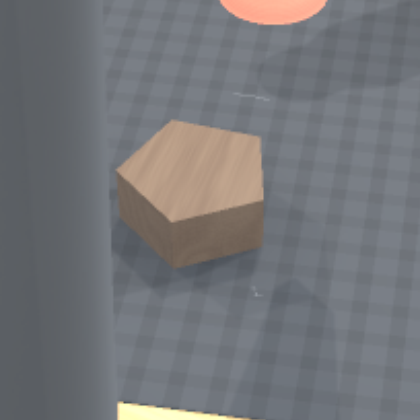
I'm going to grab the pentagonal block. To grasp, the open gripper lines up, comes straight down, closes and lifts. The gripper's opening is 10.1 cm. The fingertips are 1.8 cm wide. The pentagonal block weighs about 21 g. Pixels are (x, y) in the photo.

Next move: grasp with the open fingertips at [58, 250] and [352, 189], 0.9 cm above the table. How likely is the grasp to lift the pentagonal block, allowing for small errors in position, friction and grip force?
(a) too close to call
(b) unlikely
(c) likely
c
